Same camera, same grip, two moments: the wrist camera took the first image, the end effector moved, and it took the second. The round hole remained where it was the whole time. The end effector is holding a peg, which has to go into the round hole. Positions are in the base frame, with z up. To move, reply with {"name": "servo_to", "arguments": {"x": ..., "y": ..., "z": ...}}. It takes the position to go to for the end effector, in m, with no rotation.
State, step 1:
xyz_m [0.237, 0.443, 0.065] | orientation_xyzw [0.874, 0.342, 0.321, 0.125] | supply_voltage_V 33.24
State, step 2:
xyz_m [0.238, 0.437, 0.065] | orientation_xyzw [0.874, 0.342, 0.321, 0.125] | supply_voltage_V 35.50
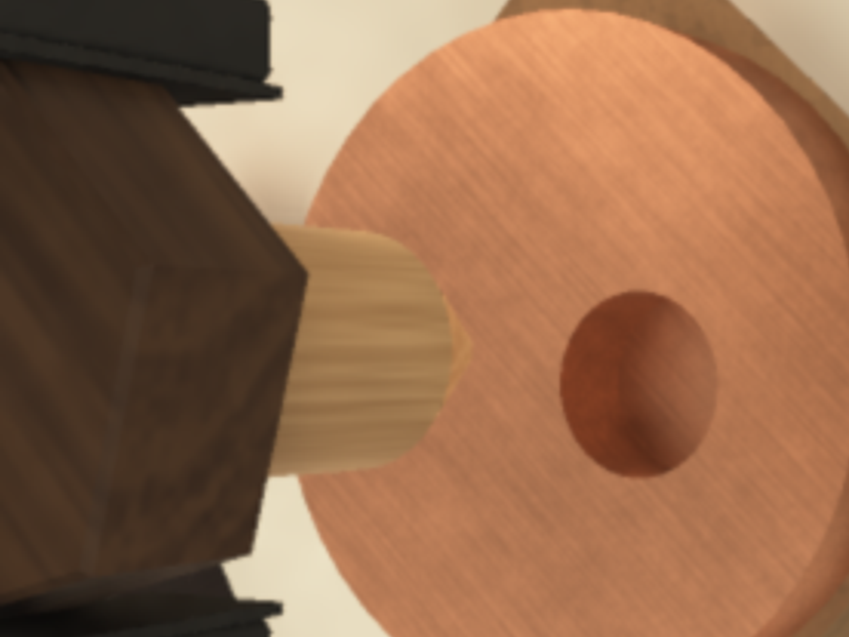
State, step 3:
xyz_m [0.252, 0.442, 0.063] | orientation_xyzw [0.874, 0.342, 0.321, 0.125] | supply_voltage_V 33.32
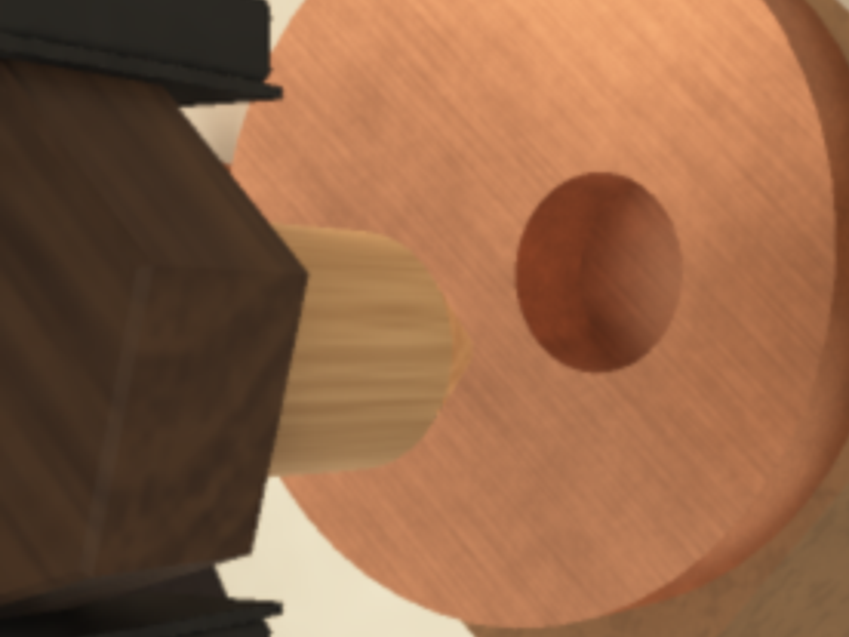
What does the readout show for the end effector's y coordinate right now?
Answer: 0.442 m
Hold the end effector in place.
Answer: {"name": "servo_to", "arguments": {"x": 0.252, "y": 0.442, "z": 0.063}}
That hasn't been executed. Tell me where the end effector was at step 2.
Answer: [0.238, 0.437, 0.065]
